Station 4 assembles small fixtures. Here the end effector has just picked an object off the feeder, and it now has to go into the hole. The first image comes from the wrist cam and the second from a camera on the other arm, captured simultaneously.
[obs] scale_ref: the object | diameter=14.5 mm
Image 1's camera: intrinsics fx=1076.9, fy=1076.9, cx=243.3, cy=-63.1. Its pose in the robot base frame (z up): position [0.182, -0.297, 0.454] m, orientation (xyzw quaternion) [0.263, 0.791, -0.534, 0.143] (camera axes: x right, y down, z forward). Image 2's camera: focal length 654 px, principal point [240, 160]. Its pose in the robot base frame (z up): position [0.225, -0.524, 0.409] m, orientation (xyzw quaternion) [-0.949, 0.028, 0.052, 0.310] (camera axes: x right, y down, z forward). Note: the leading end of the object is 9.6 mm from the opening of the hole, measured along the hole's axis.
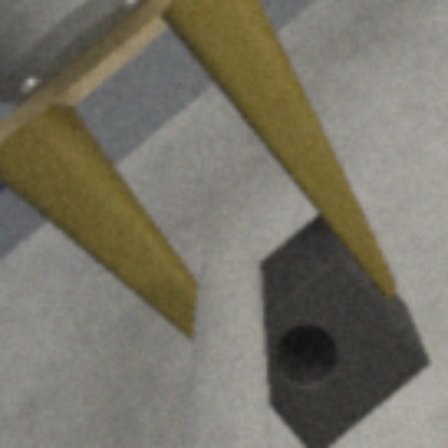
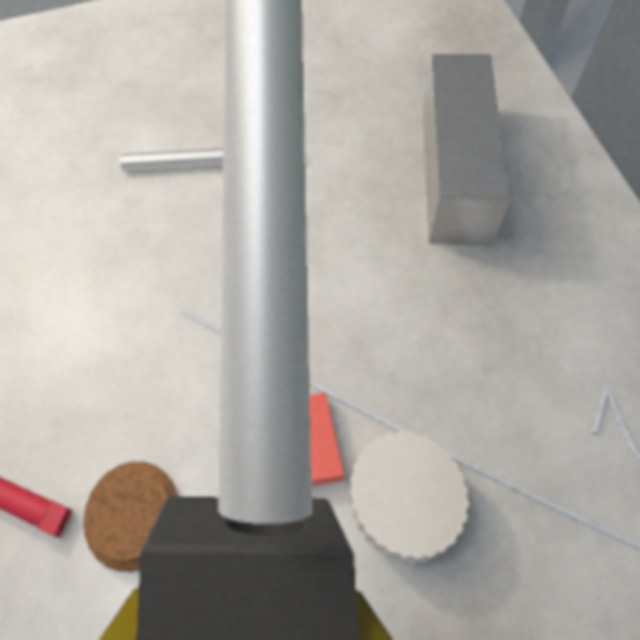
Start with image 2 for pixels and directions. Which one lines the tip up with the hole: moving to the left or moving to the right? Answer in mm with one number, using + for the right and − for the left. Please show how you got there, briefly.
Tip at [265, 509], hole at [265, 523]
Gap along the axis ≈ 9.6 mm
Pushed straight in, it lands at [265, 579]
Its miss has a component of 0.3 px to the left
Scale that way ≈ 5.79 px/mm
Offset = 0.3 / 5.79 = 0.1 mm
So: +0.1
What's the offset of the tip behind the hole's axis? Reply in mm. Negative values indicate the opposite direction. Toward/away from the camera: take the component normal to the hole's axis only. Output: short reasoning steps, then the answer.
Image 2: tip at [265, 509], hole at [265, 523]
Image 1: tip at [230, 274], hole at [306, 356]
Let g be the gap along the axis, d the offset away from image 2's camera, and s the offset to the right in image 2
s ≈ 0.0 mm
In image 2 it looks 1.8 mm out along the axis: 0.97 g + 0.25 d = 1.8
In image 1 it looks -20.2 mm out along the axis: 0.39 g + 0.8 d + 0.46 s = -20.2
Solving: g = 9.6 mm, d = -29.9 mm
So: -29.9
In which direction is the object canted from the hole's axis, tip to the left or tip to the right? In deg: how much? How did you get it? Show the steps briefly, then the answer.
Tip at [265, 509]
50 mm back along its center line: [264, 192]
If it were straight, that would be at [264, 192]
The difference has a component of 0.1 px to the left
At about 5.77 px/mm, that's 0.1 / 5.77 = 0.0 mm
Its back end leans asin(0.0 / 50) = 0° that way
So: 0 deg
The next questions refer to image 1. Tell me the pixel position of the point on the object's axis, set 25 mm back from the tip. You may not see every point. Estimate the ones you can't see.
[229, 314]
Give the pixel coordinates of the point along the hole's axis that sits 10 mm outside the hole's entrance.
[309, 373]
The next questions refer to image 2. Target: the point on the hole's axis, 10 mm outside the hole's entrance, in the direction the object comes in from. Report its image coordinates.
[265, 467]
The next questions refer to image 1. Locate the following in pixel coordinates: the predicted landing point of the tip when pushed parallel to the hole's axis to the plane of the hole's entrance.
[230, 261]
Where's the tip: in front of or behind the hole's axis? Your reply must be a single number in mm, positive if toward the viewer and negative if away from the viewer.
+24.8
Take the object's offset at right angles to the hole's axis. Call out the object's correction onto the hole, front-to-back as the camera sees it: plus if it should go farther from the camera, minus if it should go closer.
+24.8 mm
